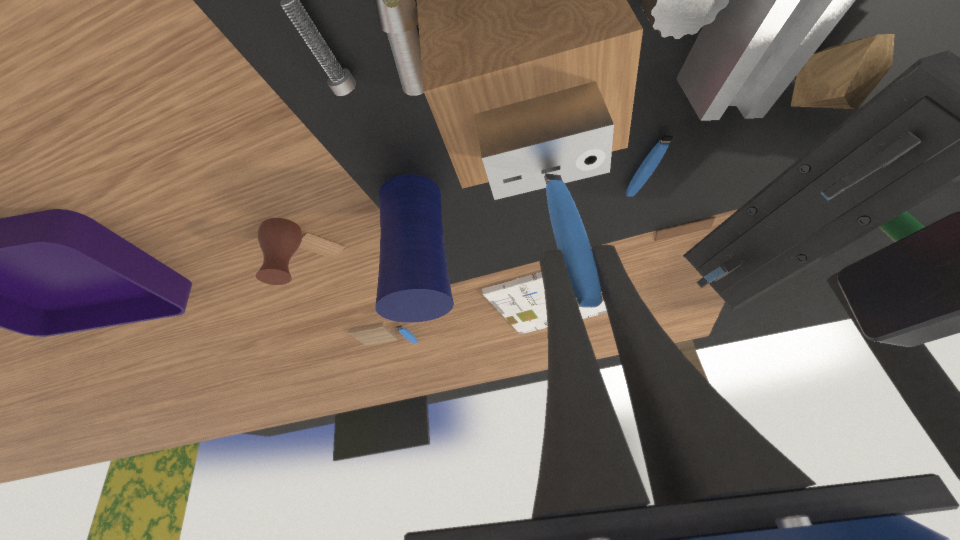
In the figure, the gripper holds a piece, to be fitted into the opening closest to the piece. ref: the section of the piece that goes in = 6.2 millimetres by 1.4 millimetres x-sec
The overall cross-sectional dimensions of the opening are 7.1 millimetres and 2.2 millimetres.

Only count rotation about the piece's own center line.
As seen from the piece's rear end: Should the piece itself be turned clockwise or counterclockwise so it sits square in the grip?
Counterclockwise
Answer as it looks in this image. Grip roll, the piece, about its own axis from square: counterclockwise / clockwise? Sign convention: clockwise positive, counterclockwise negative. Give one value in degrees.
16.7
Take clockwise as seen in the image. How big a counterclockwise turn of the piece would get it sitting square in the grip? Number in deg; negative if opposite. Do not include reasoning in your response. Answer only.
16.7
